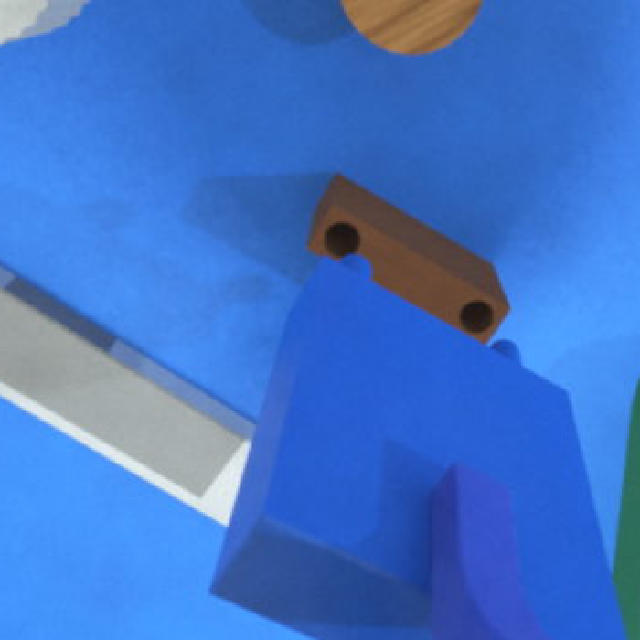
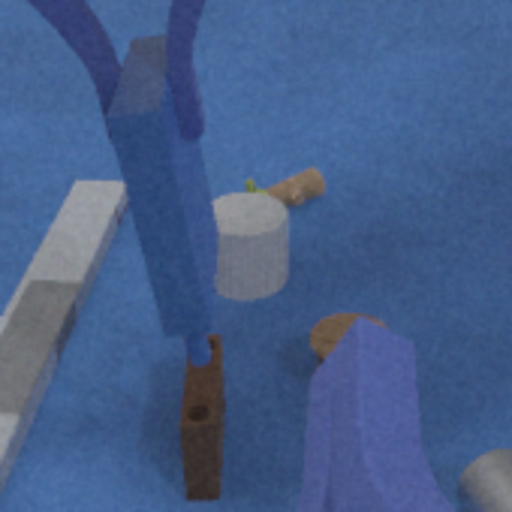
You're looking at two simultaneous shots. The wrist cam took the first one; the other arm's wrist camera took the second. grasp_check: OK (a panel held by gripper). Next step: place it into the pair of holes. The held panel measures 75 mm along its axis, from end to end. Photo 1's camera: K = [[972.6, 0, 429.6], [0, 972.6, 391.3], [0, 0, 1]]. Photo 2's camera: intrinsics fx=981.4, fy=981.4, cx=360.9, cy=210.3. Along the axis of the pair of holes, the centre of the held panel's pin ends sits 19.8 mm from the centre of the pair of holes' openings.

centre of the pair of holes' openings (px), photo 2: (201, 377)
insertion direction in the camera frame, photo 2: [-0.03, 0.85, 0.52]

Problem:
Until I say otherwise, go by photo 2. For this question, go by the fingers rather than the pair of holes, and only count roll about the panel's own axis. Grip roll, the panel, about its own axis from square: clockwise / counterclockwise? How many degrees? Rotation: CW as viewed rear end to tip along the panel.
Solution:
0°

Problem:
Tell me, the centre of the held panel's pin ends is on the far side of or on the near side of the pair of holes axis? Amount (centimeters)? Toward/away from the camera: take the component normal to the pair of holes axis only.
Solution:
0.19 cm to the near side

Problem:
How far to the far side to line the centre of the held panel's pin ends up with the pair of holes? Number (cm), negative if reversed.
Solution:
0.19
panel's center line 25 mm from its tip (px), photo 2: (186, 249)
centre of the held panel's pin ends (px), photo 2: (204, 325)
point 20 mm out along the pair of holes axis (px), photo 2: (197, 320)
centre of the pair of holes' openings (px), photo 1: (410, 279)
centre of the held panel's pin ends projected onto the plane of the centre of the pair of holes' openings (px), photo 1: (423, 275)

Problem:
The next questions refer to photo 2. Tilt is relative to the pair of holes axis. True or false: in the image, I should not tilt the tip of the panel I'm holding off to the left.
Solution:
False

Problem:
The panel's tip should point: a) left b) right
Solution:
a
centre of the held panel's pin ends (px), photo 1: (430, 312)
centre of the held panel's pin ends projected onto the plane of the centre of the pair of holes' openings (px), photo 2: (207, 381)
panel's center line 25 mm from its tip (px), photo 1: (430, 389)

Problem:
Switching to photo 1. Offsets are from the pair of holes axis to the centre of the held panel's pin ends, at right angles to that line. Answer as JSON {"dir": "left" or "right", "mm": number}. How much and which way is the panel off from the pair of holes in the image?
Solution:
{"dir": "right", "mm": 2.5}

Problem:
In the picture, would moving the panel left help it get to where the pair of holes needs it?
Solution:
Yes
